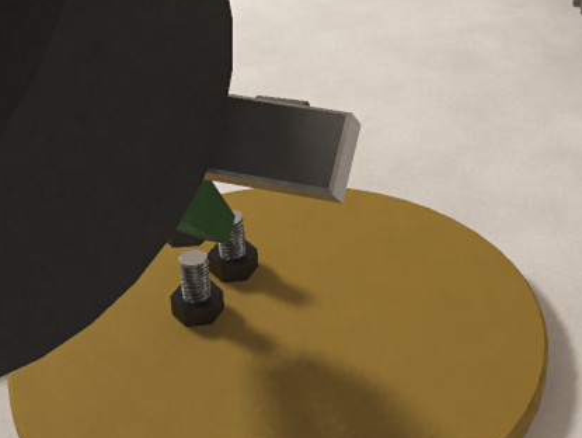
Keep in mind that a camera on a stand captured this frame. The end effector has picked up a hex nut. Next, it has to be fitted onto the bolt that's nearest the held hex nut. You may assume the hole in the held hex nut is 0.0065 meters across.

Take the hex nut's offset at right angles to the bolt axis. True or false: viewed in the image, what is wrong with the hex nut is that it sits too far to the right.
False
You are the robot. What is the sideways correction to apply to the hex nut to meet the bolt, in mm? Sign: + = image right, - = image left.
+0.9 mm
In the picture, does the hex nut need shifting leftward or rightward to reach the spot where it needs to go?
It needs shifting rightward.
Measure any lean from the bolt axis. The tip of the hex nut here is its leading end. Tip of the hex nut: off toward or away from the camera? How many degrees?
Toward, 3°
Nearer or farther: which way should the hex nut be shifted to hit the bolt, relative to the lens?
Farther
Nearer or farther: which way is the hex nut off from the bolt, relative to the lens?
Nearer
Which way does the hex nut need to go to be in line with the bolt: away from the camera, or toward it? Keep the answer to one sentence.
It needs to go away from the camera.
